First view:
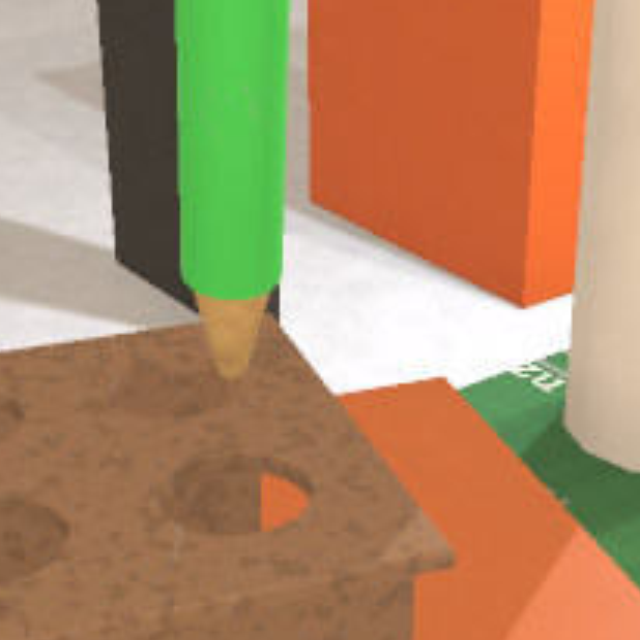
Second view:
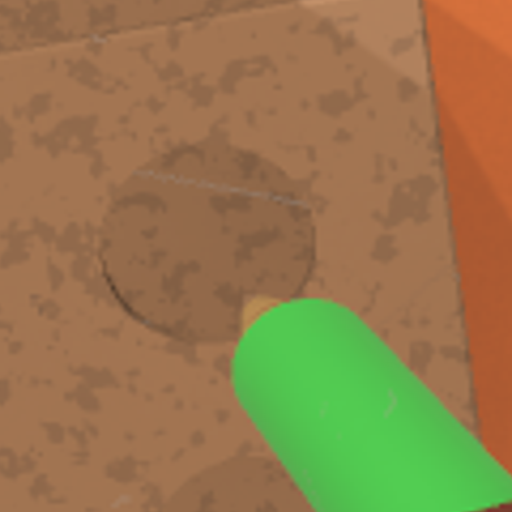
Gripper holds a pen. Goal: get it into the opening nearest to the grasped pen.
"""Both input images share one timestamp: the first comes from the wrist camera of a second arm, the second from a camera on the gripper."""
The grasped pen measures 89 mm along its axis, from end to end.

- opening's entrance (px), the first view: (235,493)
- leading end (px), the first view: (231,399)
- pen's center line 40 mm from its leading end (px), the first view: (232,29)
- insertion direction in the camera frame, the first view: [-0.02, 0.88, 0.47]
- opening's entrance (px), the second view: (206,245)
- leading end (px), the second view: (249,299)
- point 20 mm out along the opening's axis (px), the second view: (214,327)
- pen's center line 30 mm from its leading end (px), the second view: (369,445)
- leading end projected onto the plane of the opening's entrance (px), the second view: (242,249)
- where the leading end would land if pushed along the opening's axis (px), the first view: (235,506)

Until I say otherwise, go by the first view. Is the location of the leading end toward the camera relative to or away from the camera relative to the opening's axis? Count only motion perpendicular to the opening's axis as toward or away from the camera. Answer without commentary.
toward

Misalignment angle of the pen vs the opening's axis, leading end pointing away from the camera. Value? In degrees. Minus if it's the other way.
+11

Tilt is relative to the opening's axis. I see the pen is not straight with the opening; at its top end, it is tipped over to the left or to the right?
It is tipped to the right.

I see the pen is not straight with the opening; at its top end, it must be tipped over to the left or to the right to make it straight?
It must be tipped to the left.

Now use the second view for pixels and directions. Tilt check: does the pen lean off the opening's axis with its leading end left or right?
left

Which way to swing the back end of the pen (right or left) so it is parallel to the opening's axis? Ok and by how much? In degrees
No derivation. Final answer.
left, 11°
